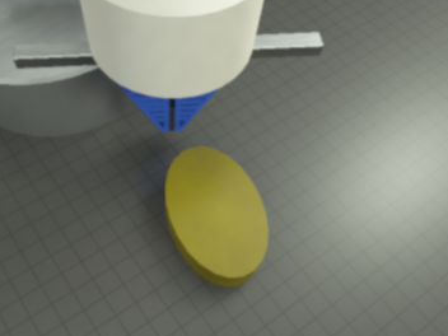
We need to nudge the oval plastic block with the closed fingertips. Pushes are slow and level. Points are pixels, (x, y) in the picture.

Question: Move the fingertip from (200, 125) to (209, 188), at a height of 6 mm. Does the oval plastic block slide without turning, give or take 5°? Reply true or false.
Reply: true
